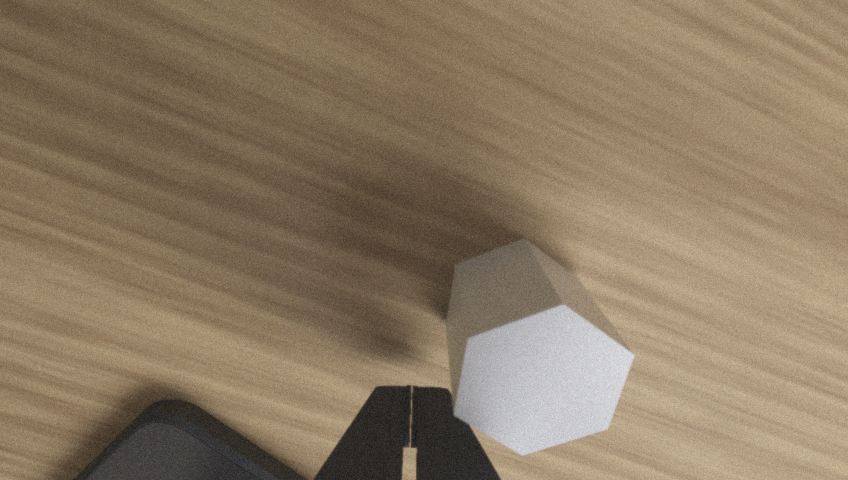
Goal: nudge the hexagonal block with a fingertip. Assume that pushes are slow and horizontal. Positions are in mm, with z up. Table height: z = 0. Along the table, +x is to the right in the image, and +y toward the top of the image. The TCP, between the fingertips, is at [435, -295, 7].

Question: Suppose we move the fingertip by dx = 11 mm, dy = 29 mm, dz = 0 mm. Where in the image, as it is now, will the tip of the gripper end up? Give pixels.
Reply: [457, 295]

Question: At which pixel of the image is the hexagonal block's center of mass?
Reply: [523, 337]

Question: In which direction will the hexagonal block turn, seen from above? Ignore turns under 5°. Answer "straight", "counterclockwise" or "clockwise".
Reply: clockwise
